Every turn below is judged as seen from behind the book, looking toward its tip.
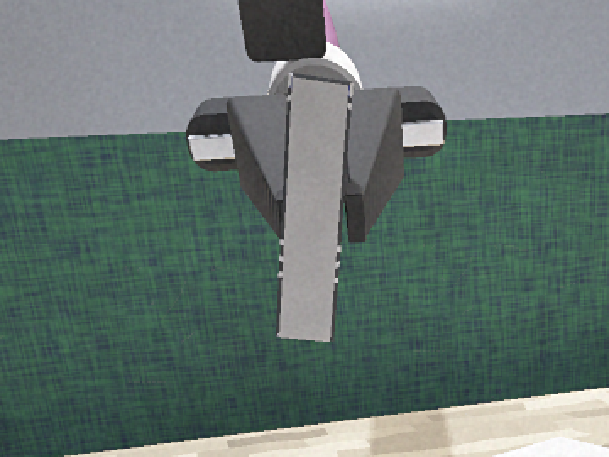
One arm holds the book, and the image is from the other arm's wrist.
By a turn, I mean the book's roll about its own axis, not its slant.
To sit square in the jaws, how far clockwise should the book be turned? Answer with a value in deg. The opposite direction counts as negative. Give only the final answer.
11

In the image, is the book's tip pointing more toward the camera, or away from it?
Toward

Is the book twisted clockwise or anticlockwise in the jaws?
Anticlockwise
